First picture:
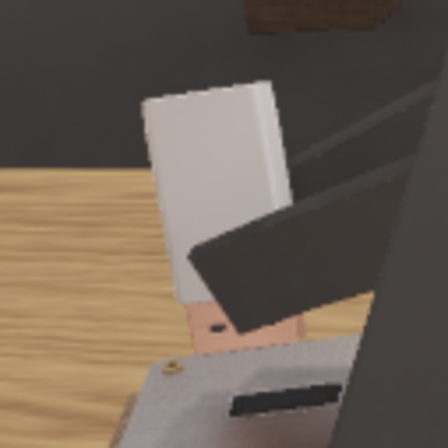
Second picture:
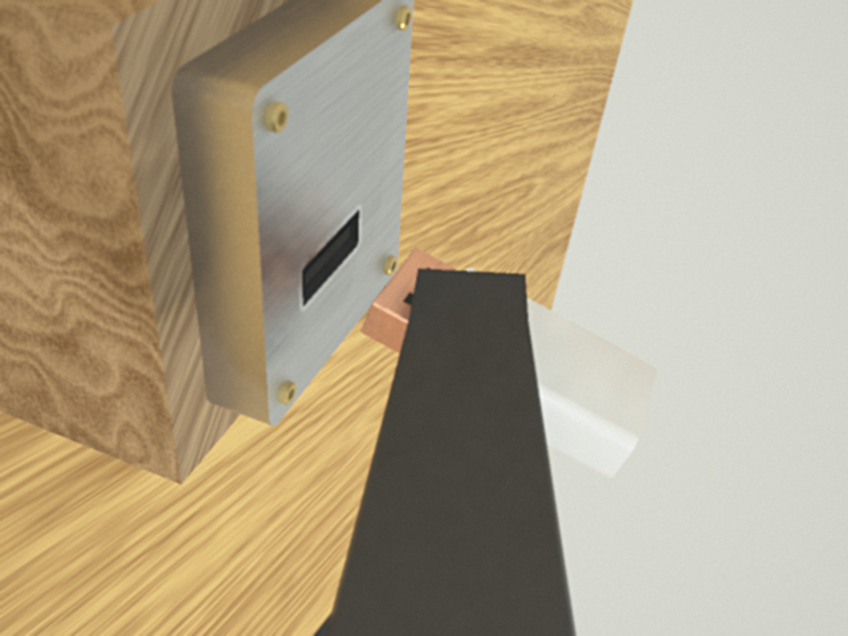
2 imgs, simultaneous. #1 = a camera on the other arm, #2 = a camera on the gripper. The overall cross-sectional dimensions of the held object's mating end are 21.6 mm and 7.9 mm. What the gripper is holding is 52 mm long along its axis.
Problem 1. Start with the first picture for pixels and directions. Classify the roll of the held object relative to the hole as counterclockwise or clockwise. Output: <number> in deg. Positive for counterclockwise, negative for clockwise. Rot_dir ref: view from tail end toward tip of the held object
-4
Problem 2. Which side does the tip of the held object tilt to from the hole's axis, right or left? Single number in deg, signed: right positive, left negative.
-2
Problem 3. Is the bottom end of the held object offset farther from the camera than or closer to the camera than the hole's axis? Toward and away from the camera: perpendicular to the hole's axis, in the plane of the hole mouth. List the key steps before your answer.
The first picture: tip at x=251, y=345, hole at x=286, y=399
The second picture: tip at x=388, y=288, hole at x=331, y=256
Let g be the gap along the axis, d the offset away from the first picture's camera, and s the offset to the right in the first picture
s ≈ -4.4 mm
In the first picture it looks 12.2 mm out along the axis: 0.88 g + 0.48 d = 12.2
In the second picture it looks 2.6 mm across the axis (down is positive): 0.63 d + 0.78 s = 2.6
Solving: g = 8.6 mm, d = 9.6 mm
=> Farther
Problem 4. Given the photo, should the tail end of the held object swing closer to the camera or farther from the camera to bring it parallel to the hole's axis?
Closer
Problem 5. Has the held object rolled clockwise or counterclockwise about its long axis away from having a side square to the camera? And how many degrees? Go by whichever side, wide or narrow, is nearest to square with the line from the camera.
Clockwise, 16°
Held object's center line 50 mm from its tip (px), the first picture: x=207, y=100
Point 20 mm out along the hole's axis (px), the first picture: x=266, y=310
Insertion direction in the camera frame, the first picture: [0.14, 0.92, 0.36]
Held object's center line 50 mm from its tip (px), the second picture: x=625, y=416
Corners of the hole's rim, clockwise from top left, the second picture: x=359, y=207, x=358, y=244, x=302, y=308, x=301, y=269
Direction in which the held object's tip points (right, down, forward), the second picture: [-0.88, -0.48, 0.08]
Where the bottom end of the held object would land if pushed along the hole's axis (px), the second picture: x=347, y=275
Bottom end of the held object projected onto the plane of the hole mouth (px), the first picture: x=259, y=382
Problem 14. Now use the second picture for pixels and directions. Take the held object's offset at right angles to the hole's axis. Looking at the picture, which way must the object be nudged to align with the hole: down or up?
Up
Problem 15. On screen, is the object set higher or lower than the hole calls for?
lower
